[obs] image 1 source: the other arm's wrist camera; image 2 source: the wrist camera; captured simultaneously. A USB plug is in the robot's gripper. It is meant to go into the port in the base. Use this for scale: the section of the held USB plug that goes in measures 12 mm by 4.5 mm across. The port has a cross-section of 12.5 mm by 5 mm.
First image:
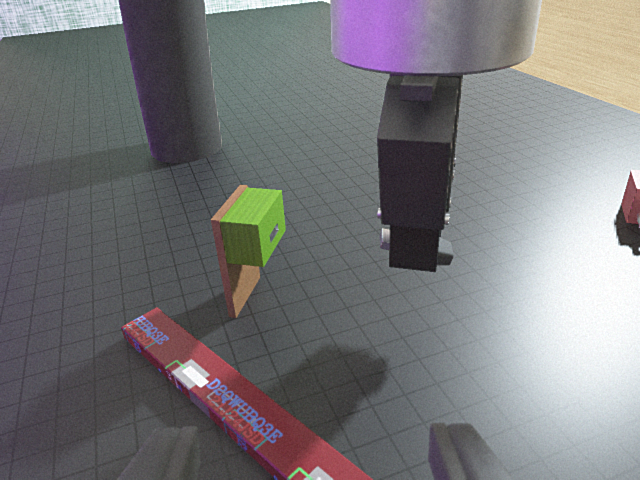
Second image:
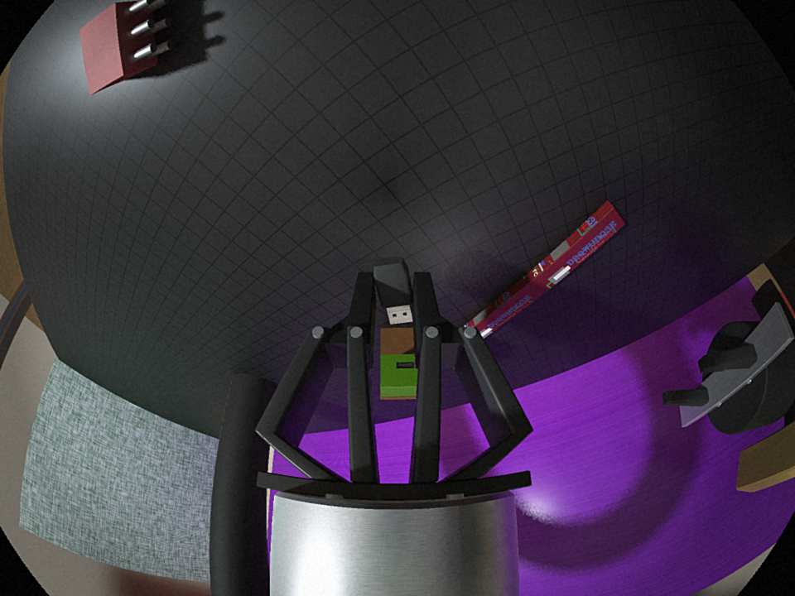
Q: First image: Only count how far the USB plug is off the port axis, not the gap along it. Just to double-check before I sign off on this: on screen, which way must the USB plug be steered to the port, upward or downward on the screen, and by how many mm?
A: Downward, 2.6 mm
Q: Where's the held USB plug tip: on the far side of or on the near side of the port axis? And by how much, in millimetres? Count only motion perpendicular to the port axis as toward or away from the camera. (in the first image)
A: Far side, 3.0 mm
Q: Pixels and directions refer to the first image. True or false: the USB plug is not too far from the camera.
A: False
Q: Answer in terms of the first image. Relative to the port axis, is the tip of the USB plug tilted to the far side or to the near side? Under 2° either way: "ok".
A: Near side
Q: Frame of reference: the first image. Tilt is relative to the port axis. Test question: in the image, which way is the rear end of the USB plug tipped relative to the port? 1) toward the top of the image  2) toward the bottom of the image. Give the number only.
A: 2
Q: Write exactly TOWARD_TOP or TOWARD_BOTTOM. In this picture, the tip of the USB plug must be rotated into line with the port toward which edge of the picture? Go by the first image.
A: TOWARD_BOTTOM
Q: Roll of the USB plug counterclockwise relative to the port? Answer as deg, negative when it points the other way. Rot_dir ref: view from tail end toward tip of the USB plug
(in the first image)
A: -1
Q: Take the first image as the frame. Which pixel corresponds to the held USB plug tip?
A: [380, 238]
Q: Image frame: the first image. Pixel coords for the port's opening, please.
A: [274, 232]
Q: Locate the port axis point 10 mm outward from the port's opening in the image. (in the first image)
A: [292, 234]
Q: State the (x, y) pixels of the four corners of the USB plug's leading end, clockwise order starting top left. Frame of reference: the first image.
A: [381, 227], [382, 241], [379, 248], [379, 235]
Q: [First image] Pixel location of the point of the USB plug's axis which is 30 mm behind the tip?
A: [439, 251]
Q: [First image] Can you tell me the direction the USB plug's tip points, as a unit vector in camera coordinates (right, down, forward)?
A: [-0.97, -0.22, -0.06]
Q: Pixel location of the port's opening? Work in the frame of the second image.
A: [405, 365]
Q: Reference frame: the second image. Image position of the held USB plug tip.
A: [401, 320]
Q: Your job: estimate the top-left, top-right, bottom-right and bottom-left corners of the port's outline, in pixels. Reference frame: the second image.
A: [396, 362], [414, 361], [414, 368], [396, 368]
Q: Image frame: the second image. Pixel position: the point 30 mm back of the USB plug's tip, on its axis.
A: [390, 270]
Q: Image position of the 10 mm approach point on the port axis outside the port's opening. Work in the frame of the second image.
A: [405, 358]
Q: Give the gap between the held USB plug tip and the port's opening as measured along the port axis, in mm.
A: 54.0 mm
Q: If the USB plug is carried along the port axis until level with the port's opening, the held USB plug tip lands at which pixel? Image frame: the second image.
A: [399, 366]
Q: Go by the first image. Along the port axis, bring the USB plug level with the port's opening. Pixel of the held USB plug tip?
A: [276, 228]
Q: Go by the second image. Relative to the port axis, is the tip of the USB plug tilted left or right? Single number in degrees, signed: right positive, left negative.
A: +12
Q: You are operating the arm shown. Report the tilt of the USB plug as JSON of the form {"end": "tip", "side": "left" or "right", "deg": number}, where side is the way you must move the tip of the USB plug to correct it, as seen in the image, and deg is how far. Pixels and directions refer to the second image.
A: {"end": "tip", "side": "left", "deg": 12}
